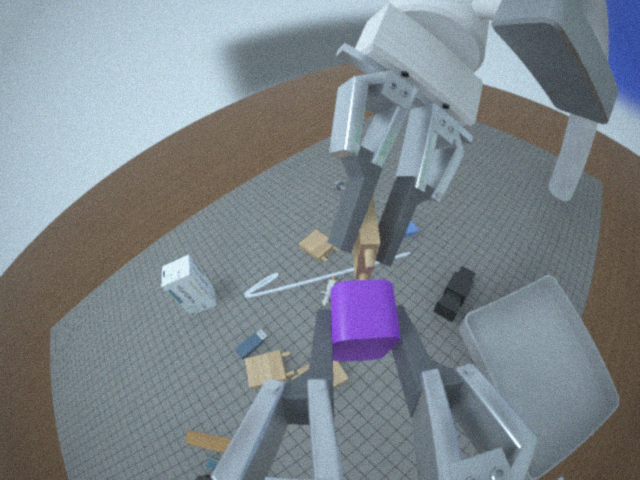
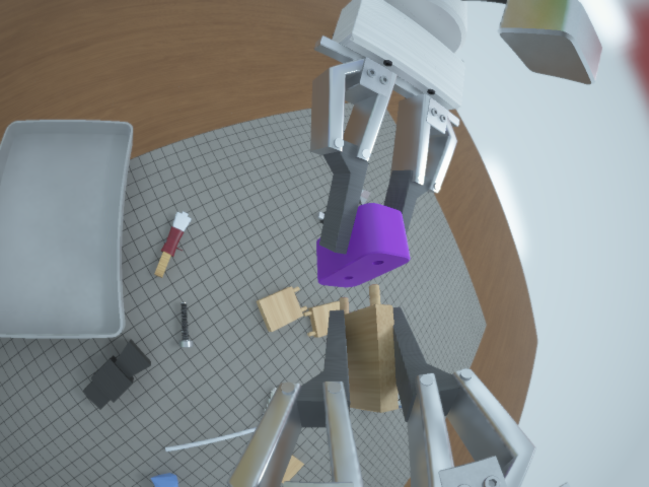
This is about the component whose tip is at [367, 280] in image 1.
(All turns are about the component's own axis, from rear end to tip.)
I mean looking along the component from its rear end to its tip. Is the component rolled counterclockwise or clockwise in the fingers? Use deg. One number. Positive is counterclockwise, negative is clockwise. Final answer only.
-31
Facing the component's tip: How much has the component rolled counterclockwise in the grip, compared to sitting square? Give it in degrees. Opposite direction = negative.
31
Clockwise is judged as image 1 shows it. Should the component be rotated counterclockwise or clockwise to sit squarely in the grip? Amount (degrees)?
Clockwise, 31°
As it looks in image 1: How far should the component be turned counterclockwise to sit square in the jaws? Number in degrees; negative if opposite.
-31
